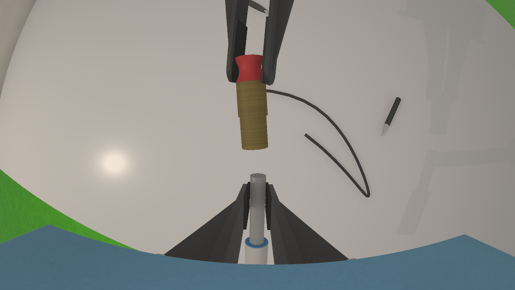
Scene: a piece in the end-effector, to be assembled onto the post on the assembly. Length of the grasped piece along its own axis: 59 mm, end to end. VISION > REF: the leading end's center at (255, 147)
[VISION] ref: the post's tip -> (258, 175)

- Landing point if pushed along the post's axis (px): (254, 176)
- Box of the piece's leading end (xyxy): [241, 145, 268, 150]
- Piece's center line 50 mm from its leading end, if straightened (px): (256, 70)
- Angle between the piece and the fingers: 8.6 degrees
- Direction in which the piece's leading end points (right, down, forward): [0.06, 0.99, 0.15]
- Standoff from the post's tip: 20.0 mm
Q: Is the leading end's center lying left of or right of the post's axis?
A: Left
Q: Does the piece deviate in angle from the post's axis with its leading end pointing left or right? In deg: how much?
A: Right, 5.0 degrees
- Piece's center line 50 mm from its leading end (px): (250, 71)
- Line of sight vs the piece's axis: 80.6 degrees
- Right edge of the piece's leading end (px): (268, 146)
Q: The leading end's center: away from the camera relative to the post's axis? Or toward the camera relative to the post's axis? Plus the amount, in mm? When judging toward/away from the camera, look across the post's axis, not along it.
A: Hard to tell from this view: probably between 12.0 mm toward and 1.0 mm toward. I'd look again from closer, or from another side.
